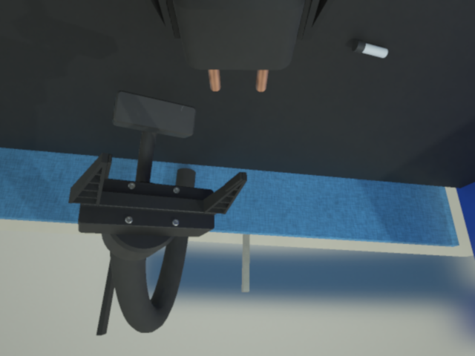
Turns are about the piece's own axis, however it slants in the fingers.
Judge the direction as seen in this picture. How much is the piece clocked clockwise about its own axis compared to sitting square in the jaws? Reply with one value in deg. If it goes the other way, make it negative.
0
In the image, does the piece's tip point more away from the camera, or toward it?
away
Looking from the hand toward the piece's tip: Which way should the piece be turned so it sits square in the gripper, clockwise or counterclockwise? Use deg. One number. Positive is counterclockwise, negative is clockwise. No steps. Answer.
0
